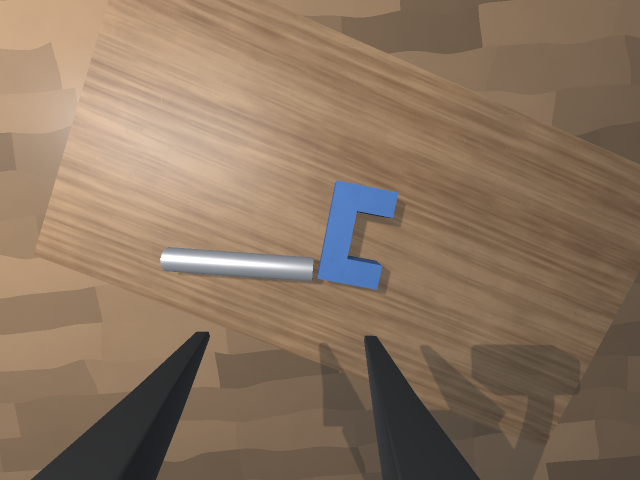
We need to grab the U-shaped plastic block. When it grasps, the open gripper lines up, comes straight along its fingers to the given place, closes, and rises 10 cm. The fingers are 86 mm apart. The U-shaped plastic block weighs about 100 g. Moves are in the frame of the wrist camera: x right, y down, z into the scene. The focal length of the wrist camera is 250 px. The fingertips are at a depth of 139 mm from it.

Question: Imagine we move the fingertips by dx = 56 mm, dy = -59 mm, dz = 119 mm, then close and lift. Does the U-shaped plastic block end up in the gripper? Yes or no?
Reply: Yes

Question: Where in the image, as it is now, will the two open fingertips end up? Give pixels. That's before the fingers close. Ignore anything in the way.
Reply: (314, 233) and (398, 235)

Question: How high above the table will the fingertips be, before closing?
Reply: 13 mm

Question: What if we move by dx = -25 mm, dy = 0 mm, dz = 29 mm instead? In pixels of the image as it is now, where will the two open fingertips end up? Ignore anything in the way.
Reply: (191, 317) and (320, 320)

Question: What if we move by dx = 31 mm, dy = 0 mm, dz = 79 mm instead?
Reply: (284, 299) and (383, 302)

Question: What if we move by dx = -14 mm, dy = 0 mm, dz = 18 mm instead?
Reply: (199, 323) and (336, 326)

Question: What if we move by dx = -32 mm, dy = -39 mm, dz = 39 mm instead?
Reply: (188, 258) and (310, 261)
